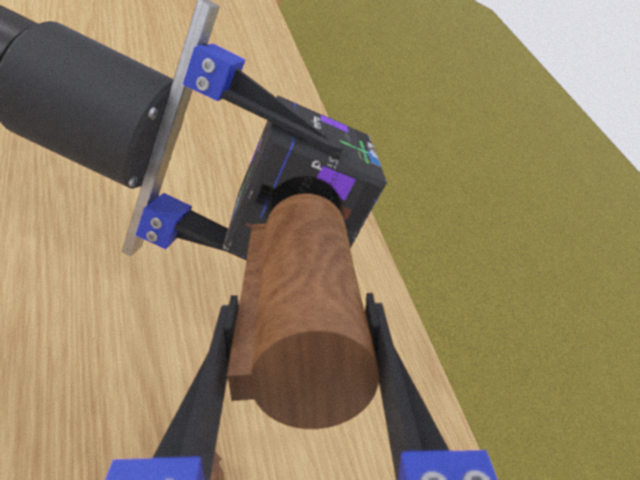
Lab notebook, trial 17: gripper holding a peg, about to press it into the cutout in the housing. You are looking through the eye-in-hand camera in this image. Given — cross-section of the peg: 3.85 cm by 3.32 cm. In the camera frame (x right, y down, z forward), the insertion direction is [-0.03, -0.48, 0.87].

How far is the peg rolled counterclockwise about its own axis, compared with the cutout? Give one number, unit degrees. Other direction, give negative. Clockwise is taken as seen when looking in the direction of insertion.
26
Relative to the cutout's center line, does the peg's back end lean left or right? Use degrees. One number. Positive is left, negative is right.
-1
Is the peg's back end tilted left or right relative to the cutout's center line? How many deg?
Right, 1 deg
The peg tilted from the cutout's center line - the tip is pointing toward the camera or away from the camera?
Away
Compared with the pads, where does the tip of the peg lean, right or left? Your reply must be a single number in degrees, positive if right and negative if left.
-1
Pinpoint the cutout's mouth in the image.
(305, 212)
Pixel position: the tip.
(305, 230)
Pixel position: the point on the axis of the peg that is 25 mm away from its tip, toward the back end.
(307, 259)
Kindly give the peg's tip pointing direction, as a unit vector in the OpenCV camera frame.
[-0.05, -0.44, 0.90]
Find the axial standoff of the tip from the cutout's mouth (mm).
18 mm
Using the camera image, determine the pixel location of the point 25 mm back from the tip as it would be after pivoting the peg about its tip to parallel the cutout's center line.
(305, 262)
